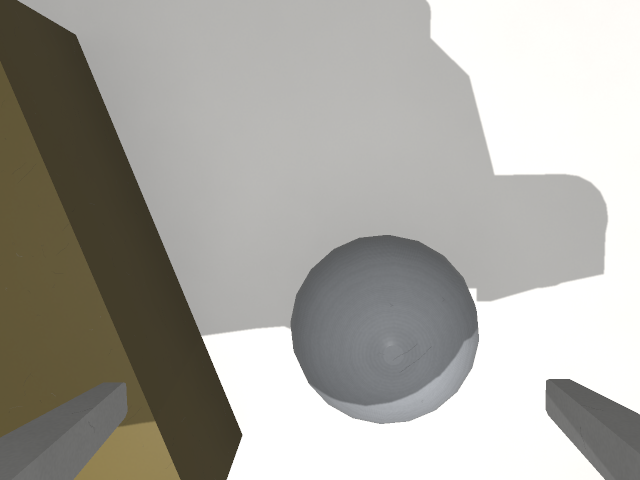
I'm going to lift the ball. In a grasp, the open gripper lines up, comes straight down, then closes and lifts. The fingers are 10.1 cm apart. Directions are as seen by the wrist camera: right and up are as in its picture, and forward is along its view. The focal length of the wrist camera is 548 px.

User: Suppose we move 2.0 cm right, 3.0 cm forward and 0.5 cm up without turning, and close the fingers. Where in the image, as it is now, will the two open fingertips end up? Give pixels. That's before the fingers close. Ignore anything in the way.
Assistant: (228, 353) and (570, 350)

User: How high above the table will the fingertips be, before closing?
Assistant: 5.2 cm

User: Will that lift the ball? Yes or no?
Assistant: No

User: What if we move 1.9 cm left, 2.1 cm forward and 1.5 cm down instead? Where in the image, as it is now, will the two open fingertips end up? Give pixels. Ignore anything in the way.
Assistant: (85, 429) and (446, 427)

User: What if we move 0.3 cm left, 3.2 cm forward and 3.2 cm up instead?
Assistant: (152, 260) and (490, 256)

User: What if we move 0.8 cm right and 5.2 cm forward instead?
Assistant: (204, 353) and (506, 350)

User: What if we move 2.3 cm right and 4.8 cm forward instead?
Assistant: (246, 355) and (555, 353)

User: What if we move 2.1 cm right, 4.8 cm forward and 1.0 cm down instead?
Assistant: (242, 385) and (550, 382)
